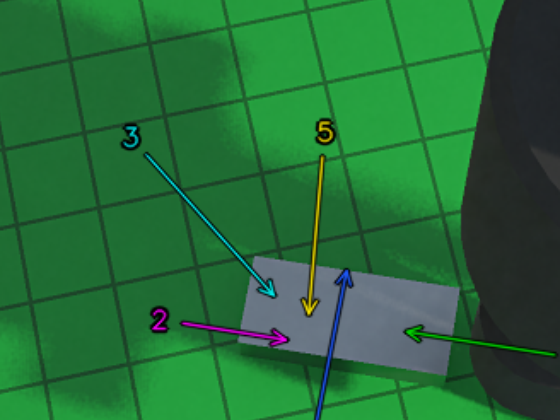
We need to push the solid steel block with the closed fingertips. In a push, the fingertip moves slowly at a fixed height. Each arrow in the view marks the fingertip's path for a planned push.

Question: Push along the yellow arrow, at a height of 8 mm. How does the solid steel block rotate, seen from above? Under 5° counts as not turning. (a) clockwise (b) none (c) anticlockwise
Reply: c
